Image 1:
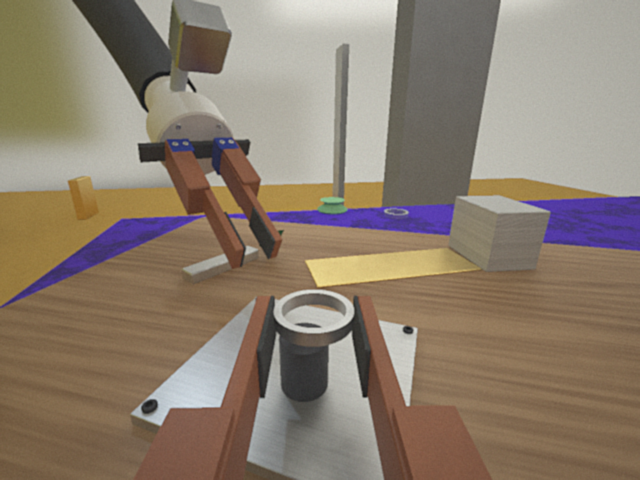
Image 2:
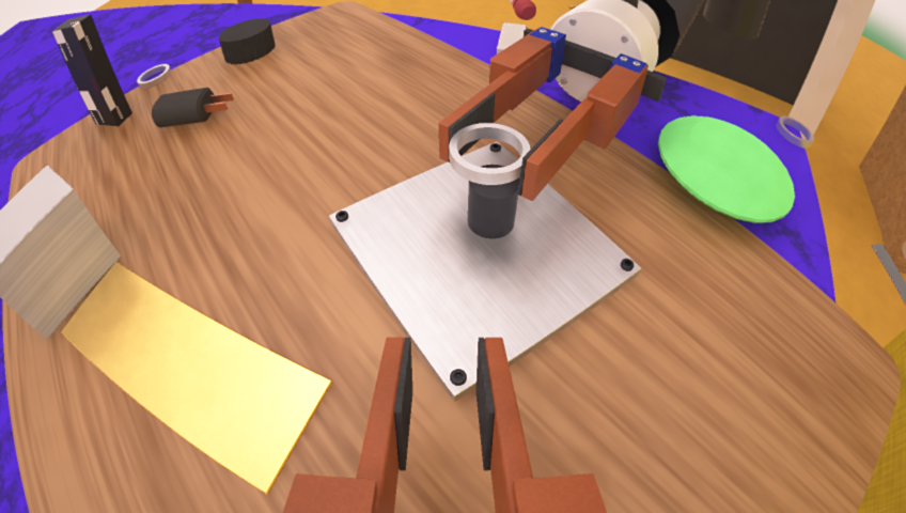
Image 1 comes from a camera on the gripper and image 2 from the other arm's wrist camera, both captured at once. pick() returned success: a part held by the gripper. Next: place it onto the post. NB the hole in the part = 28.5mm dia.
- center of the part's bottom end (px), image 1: x=314, y=321
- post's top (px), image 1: x=304, y=337
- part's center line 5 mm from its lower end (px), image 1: x=314, y=311
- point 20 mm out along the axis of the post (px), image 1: x=303, y=299
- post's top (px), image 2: x=494, y=180
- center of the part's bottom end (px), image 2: x=489, y=158
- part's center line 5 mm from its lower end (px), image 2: x=489, y=149
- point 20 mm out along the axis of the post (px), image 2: x=497, y=145
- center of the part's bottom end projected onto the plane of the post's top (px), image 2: x=488, y=174
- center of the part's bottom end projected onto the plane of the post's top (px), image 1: x=314, y=339

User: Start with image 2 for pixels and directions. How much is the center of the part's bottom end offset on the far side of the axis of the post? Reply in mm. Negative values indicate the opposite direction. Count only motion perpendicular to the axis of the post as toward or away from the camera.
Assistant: 3.8

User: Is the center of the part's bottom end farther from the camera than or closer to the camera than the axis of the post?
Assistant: farther

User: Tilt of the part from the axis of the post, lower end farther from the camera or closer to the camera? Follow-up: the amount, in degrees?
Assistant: farther, 1°

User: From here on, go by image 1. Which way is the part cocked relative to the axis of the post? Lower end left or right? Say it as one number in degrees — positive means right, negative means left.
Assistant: 0

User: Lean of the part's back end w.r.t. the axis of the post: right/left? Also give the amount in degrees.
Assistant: 0°
